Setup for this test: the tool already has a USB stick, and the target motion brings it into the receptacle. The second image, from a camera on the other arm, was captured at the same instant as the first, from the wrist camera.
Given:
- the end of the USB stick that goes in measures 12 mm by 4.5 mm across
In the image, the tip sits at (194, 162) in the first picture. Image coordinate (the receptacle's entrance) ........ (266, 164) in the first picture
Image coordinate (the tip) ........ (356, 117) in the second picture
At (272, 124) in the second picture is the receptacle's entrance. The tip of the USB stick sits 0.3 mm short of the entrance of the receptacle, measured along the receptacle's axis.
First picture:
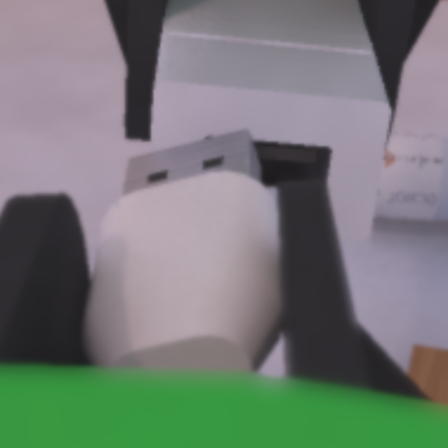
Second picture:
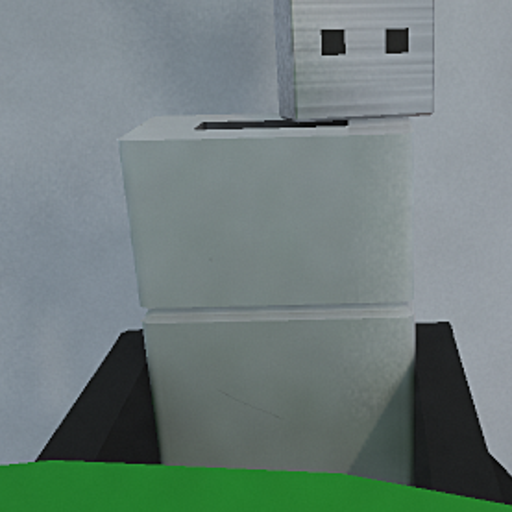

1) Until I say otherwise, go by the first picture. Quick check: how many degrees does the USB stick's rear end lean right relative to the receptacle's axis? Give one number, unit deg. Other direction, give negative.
-0.4
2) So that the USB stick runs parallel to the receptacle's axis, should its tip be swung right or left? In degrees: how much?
0.4° left
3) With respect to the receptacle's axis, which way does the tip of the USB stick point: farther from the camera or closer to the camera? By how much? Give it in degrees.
2.5° closer
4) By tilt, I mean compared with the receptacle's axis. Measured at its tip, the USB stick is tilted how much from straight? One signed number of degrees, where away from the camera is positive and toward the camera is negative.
-2.5°
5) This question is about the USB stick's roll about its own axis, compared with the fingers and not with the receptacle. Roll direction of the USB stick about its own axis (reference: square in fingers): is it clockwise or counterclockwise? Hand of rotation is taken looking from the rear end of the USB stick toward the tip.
counterclockwise
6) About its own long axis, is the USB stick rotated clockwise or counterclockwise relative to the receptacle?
counterclockwise
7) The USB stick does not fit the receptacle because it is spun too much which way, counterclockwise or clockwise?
counterclockwise
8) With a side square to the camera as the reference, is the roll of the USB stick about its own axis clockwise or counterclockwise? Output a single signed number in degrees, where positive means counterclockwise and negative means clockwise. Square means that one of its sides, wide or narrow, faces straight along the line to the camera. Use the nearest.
20.5
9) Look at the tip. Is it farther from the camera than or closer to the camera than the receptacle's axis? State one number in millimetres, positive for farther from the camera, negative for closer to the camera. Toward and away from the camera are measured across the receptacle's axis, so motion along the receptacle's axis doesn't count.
0
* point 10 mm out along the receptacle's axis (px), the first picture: (268, 210)
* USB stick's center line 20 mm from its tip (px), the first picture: (186, 273)
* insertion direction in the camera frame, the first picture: [-0.04, -0.52, 0.85]
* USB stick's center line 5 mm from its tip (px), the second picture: (355, 51)
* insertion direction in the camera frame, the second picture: [0.02, 0.90, 0.43]
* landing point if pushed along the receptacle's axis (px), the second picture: (357, 121)
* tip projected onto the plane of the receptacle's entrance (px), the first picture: (194, 161)
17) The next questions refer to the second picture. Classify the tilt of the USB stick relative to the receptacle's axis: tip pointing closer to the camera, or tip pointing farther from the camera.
closer
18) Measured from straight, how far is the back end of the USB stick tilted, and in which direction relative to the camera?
2.5°, away from the camera
